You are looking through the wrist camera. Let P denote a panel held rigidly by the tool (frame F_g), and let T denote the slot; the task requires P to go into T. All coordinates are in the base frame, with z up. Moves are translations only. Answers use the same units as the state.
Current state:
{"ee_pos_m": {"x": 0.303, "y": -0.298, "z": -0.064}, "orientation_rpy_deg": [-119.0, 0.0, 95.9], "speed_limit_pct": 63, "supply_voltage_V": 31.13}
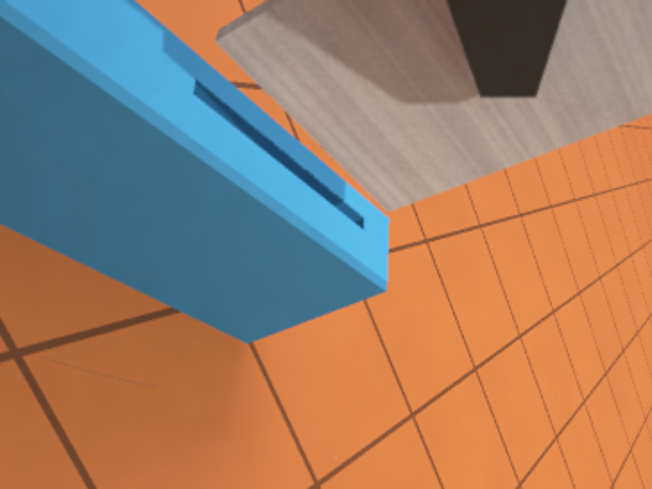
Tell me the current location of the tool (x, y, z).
{"x": 0.303, "y": -0.298, "z": -0.064}
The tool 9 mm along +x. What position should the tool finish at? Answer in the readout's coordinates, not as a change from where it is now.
{"x": 0.312, "y": -0.298, "z": -0.064}
